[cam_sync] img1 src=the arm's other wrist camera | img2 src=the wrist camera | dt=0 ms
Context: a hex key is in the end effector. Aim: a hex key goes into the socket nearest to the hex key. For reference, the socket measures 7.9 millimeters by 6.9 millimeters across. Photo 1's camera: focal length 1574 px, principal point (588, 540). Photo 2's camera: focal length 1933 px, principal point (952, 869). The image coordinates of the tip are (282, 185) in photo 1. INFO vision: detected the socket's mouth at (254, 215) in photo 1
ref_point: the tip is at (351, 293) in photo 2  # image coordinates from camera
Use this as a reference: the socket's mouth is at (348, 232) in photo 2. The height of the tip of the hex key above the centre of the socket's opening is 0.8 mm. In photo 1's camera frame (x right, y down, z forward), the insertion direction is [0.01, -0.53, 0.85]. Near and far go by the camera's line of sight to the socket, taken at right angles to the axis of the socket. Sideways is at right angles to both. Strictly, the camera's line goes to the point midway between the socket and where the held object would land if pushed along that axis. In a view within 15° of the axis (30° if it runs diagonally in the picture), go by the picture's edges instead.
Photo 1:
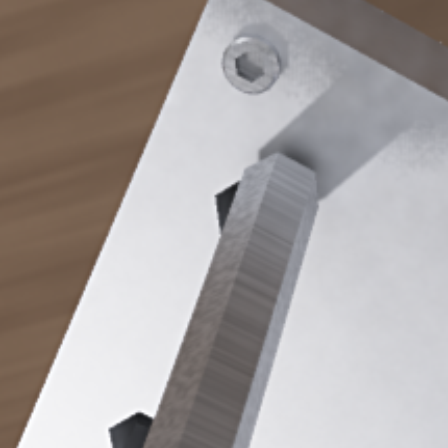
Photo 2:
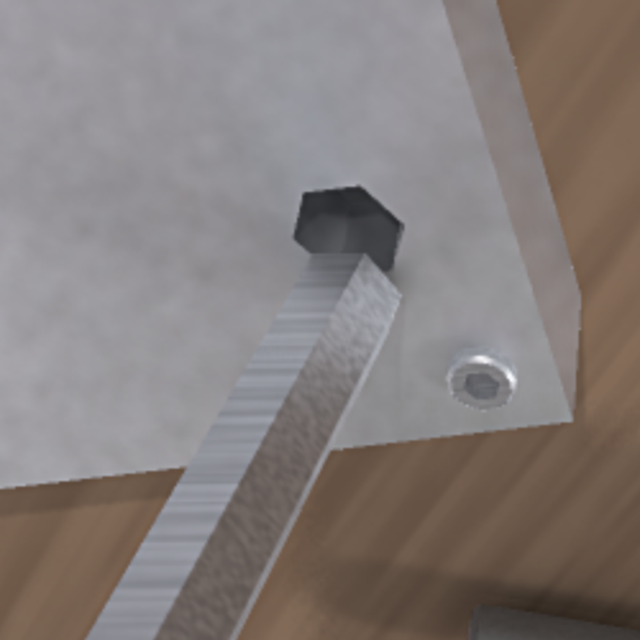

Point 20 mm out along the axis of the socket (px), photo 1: (207, 300)
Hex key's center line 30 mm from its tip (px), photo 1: (218, 385)
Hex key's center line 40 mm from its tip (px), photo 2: (170, 628)
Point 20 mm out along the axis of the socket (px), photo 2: (313, 422)
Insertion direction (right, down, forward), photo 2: [-0.07, -0.80, 0.60]
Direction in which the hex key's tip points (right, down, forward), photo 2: [0.03, -0.69, 0.73]
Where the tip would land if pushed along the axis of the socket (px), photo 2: (353, 286)
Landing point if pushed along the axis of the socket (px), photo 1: (284, 182)
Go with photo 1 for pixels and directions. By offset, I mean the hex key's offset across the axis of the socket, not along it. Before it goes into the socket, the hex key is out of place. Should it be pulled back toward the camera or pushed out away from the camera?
Pushed out
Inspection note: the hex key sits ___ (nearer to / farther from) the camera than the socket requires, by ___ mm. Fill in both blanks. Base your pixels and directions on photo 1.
Nearer to, 4.4 mm
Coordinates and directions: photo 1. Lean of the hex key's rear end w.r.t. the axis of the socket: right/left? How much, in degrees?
Right, 5 degrees
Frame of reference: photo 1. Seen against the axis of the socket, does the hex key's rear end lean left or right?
Right
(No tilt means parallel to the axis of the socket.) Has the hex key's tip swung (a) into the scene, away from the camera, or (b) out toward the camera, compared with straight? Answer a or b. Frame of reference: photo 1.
b
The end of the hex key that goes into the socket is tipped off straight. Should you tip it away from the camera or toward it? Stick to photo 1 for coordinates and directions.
away
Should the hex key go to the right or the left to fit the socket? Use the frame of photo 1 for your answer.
It should go to the left.
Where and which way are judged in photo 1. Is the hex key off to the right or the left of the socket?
It's off to the right.
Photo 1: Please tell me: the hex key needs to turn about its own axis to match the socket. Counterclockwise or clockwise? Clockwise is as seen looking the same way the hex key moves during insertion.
Counterclockwise
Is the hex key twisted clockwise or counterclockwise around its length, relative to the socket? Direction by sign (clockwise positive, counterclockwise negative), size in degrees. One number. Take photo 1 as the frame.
+3
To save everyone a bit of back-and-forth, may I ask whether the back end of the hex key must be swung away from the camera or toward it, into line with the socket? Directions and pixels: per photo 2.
Away
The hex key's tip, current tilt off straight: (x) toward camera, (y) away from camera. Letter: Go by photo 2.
y
